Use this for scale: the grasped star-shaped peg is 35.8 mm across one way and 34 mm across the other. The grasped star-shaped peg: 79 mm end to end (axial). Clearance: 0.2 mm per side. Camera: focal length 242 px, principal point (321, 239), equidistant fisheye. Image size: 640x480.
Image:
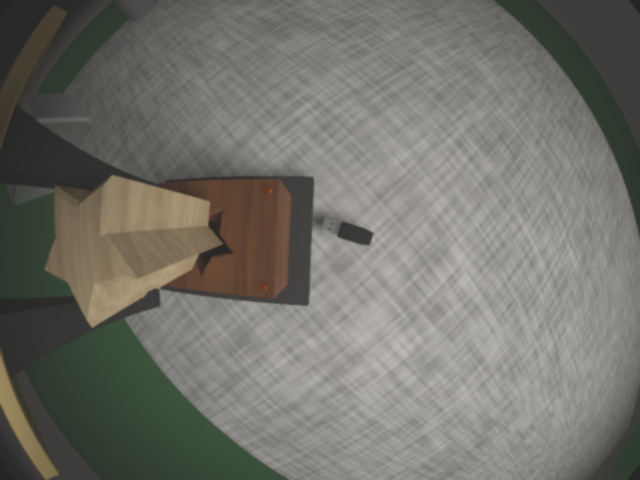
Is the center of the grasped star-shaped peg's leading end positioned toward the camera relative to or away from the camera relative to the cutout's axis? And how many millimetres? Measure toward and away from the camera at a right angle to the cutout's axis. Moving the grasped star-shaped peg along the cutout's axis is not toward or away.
3.5 mm away

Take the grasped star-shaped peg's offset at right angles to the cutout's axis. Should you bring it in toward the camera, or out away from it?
In toward the camera

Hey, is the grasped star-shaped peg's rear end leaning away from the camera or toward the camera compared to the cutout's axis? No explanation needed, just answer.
toward

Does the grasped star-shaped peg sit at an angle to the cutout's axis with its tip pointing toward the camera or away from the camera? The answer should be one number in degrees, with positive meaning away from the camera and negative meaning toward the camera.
11

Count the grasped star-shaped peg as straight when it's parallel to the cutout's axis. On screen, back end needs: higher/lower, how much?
Higher, 5°

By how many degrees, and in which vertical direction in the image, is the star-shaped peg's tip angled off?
5° up

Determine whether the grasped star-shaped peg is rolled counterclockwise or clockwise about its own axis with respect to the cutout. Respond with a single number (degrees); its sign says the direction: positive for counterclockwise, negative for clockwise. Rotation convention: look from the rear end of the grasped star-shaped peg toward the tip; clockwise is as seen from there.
2
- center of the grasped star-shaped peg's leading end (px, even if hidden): (191, 232)
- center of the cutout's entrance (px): (201, 239)
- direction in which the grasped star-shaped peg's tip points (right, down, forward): [-0.16, -0.07, 0.98]
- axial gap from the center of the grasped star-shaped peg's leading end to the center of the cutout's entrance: 5.3 mm
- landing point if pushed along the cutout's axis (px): (196, 232)
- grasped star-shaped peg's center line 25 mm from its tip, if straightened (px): (161, 229)
